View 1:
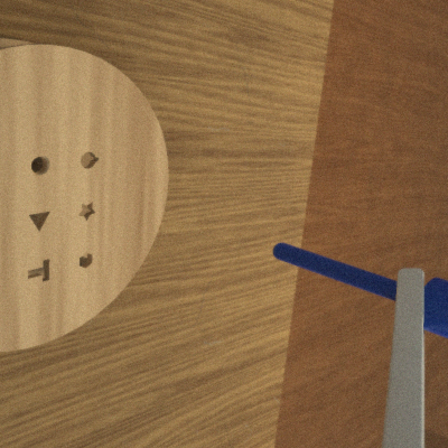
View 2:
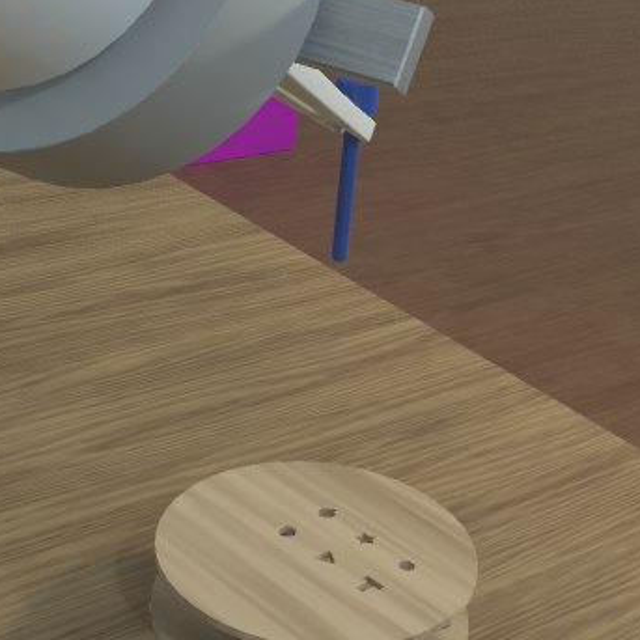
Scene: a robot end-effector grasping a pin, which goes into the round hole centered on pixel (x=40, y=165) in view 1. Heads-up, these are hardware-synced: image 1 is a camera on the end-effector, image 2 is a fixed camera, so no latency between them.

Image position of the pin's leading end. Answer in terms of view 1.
(275, 249)
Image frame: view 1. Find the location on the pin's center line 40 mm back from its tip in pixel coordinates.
(414, 297)
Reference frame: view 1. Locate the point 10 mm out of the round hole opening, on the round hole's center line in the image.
(62, 171)
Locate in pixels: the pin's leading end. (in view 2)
(338, 261)
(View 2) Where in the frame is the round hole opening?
(286, 530)
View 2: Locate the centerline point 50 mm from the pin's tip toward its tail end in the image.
(357, 86)
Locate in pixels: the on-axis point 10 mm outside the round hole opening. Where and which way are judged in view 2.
(290, 501)
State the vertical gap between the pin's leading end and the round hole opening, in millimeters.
86.8 mm
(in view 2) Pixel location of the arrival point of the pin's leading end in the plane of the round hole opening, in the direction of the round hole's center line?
(307, 538)
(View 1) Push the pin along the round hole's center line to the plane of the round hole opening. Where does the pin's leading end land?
(47, 185)
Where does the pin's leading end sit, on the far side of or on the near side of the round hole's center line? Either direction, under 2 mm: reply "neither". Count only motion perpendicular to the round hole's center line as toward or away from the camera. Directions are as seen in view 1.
Far side
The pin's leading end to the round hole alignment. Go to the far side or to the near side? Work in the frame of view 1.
Near side
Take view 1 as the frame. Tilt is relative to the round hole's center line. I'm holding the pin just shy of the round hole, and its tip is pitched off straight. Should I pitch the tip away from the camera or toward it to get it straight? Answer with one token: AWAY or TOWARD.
TOWARD
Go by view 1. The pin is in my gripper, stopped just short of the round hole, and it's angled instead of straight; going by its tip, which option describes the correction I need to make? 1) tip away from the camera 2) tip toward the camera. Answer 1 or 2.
2
